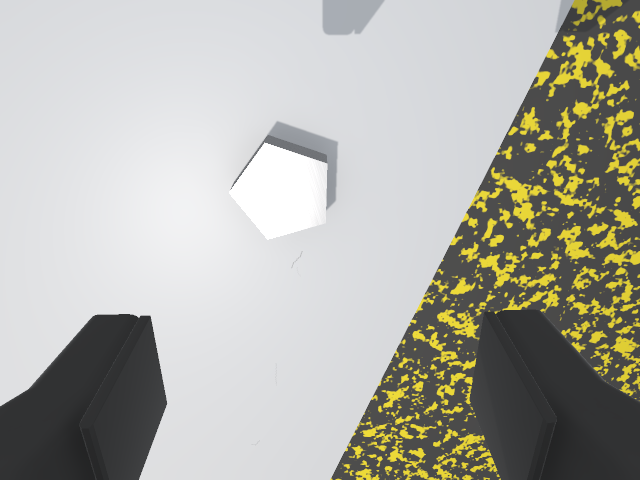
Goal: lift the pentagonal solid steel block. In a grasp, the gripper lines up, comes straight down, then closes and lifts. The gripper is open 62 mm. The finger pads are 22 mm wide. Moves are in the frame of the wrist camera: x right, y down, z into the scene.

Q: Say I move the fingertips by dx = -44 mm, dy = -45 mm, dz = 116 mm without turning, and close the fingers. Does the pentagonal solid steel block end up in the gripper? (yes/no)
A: no
